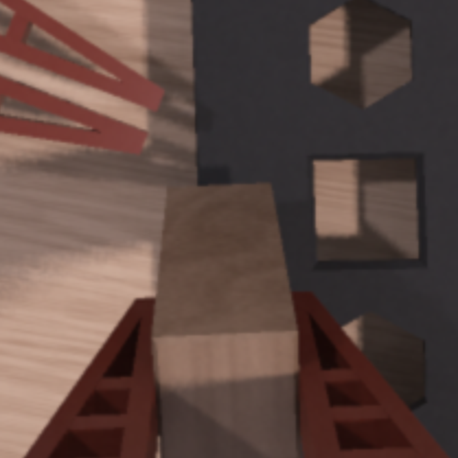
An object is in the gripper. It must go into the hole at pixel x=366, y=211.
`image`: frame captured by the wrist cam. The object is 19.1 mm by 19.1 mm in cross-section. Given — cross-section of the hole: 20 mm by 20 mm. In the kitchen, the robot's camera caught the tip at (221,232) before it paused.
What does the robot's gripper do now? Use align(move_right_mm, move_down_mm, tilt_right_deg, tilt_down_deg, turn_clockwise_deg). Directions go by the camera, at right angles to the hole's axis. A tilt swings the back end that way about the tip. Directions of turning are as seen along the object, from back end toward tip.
align(27.4, -3.2, -6, -15, 0)

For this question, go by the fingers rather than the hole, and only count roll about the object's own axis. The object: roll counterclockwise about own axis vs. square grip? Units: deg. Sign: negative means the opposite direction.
0

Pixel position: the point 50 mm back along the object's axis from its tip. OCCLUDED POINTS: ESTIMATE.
(226,363)

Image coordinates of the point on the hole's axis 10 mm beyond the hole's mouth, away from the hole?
(368,216)

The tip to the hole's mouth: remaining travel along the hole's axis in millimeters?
Can't tell exactly when looking along the axis: about 0 to 23 mm. A side view would settle it.

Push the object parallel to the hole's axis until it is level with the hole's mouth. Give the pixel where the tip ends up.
(226,226)

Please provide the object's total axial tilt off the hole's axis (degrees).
16°
